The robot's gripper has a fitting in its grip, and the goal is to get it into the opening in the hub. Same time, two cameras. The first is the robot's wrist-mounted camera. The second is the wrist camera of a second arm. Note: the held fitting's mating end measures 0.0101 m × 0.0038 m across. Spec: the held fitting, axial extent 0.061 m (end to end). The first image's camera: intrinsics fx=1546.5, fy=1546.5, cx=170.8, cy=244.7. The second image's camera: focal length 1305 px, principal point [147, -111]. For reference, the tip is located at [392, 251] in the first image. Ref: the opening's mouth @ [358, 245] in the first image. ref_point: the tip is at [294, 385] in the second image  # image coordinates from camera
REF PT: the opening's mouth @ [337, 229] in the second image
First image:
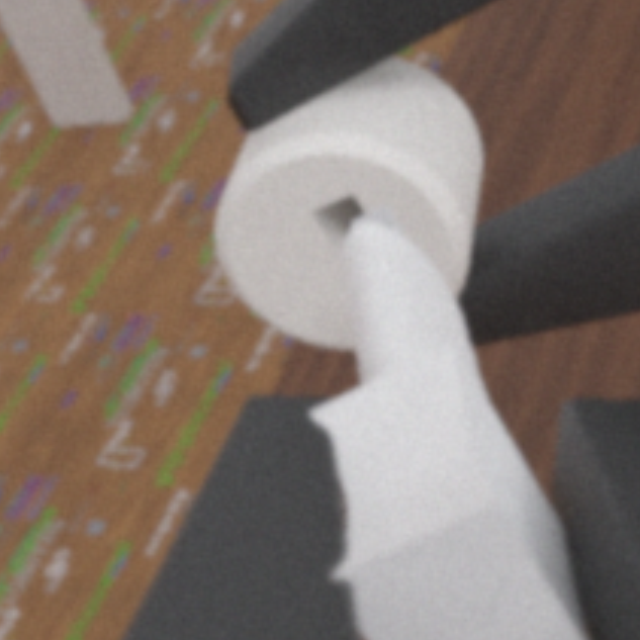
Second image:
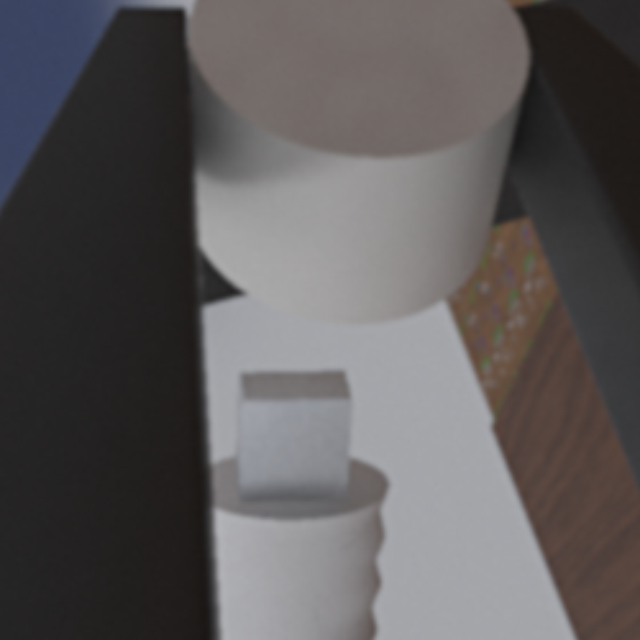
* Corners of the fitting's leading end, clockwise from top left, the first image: [352, 221], [386, 204], [431, 281], [398, 298]
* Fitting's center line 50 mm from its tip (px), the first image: [466, 561]
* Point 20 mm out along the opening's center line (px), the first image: [330, 351]
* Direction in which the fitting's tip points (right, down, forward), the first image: [0.03, -0.42, 0.91]
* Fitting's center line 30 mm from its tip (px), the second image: [283, 617]
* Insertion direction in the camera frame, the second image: [0.00, -0.81, -0.59]
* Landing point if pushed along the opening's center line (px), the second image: [304, 302]
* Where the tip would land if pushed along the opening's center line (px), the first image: [406, 190]
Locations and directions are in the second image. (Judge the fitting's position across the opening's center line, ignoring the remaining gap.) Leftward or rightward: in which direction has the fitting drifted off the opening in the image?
Leftward
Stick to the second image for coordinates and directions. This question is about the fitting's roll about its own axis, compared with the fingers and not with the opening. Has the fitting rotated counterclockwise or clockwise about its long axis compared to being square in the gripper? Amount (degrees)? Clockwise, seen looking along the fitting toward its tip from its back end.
Counterclockwise, 31 degrees
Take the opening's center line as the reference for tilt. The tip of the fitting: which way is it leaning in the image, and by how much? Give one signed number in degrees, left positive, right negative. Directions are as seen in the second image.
3°
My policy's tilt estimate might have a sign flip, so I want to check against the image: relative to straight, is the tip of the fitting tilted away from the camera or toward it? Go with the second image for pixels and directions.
The tip is tilted away from the camera.
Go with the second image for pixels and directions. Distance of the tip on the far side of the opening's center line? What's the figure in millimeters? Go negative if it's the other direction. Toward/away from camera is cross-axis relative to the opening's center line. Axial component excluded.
-8.5
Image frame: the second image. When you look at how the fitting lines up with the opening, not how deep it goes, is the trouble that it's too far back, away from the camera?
No
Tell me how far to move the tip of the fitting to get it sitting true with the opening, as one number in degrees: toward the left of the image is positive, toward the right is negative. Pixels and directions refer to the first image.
-11°
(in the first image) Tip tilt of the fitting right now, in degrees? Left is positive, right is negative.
+11°
